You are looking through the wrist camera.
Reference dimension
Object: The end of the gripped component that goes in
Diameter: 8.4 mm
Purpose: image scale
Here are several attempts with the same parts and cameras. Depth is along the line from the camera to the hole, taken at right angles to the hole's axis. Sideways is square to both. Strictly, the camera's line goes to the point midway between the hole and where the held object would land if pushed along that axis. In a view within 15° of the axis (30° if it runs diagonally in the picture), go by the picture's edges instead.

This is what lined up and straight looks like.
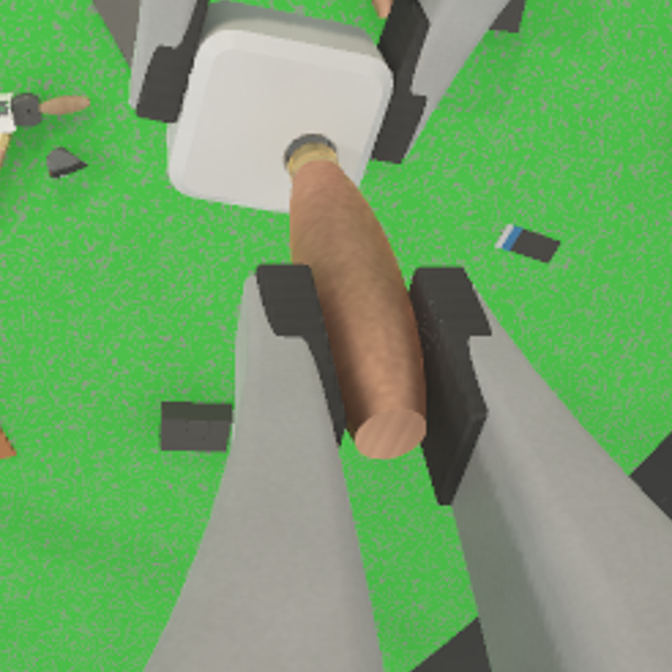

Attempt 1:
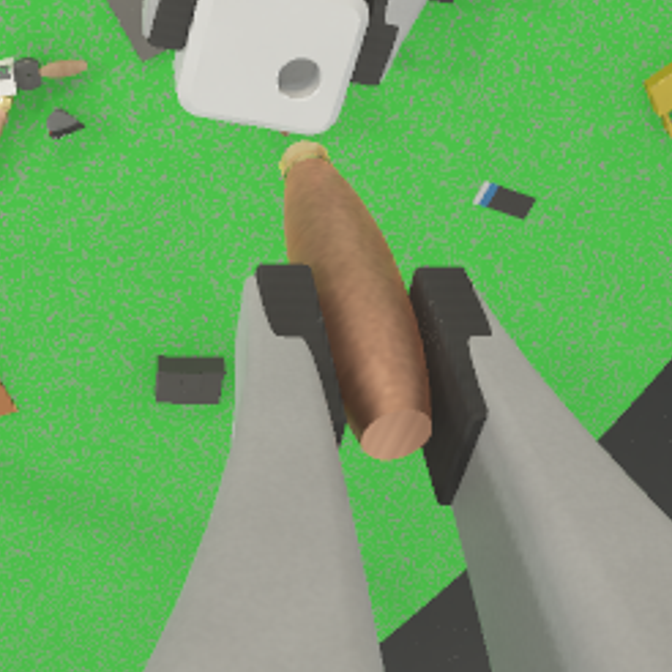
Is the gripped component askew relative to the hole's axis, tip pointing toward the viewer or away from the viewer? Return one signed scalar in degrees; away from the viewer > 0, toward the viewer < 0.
0
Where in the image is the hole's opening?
[299, 79]
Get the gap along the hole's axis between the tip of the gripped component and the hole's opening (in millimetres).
30.0 mm

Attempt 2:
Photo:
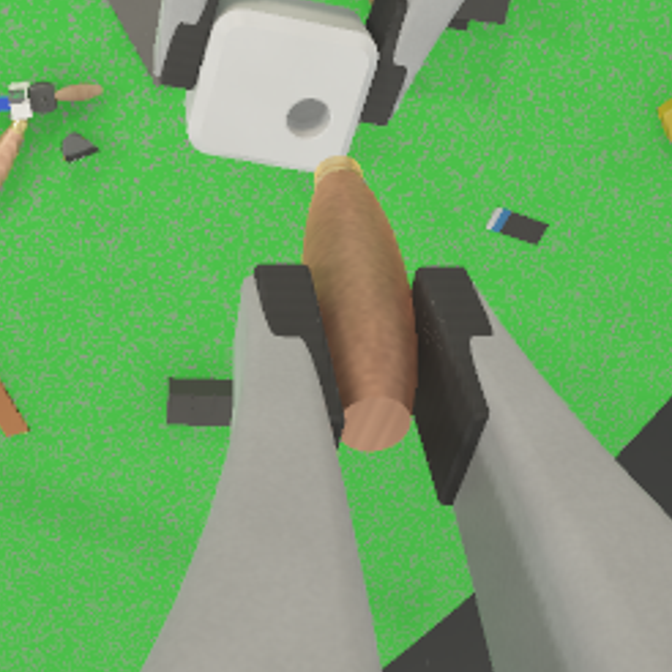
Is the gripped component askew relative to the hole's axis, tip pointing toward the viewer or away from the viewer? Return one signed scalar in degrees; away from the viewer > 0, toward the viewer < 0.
6
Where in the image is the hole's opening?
[308, 119]
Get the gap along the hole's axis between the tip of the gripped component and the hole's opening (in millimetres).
28.5 mm

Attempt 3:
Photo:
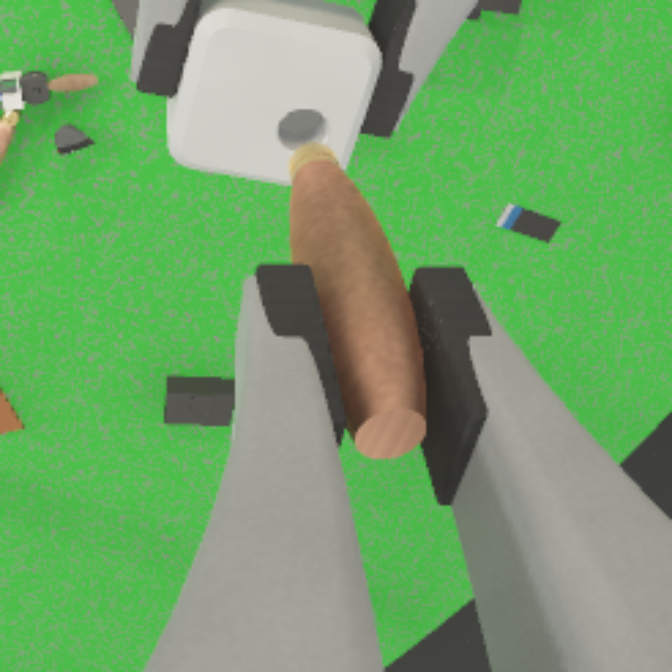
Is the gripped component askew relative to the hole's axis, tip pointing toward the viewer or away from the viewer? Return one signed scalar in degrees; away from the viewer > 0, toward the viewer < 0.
1
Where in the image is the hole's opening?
[303, 131]
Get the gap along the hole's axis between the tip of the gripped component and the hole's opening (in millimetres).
9.7 mm
